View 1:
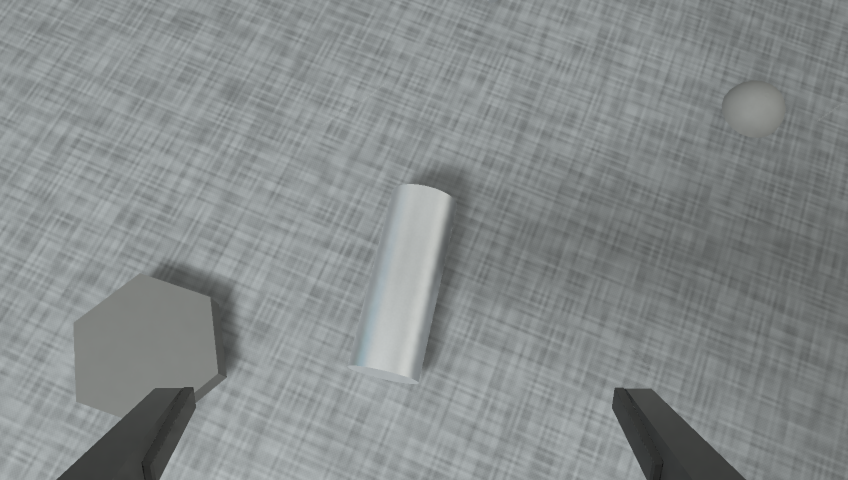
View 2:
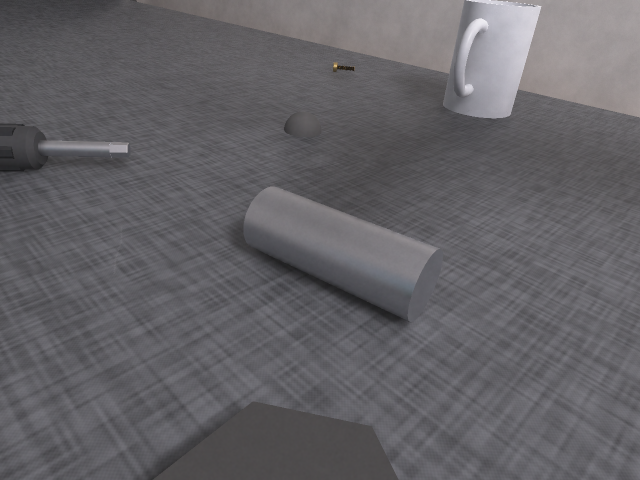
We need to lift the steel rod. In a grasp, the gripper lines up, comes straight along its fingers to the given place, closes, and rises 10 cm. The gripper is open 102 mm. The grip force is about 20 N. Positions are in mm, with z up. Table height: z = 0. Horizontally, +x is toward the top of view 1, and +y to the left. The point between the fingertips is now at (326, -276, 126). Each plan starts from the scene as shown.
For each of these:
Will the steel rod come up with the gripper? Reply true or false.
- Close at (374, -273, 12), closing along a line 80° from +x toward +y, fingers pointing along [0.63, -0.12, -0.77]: true
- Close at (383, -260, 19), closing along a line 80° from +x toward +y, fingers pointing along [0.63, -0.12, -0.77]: true
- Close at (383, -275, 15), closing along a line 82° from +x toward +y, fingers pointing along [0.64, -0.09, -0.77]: true
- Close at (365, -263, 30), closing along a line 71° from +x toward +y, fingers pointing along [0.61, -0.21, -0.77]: false
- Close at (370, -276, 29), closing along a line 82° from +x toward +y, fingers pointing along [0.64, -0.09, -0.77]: false
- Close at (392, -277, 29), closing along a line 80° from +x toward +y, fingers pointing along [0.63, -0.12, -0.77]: false
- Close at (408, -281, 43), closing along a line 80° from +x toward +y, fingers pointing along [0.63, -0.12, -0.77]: false
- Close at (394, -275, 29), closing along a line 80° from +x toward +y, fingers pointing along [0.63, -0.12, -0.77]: false
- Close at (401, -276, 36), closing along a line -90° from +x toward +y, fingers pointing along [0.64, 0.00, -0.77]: false
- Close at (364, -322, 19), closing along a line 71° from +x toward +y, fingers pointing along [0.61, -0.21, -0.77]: false
